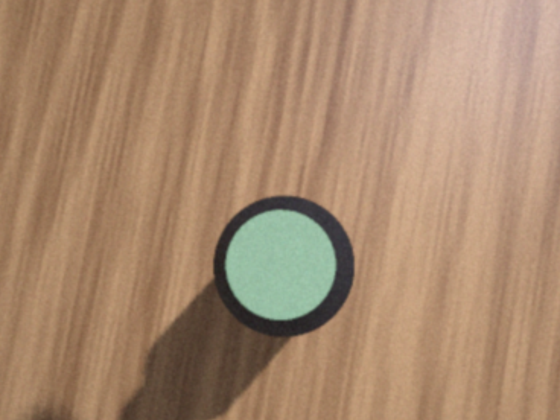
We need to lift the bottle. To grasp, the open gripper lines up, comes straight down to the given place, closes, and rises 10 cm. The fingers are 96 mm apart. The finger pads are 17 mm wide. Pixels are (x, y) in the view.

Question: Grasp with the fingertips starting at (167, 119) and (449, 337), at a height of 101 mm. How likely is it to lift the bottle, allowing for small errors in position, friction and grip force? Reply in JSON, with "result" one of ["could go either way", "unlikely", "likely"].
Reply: {"result": "could go either way"}
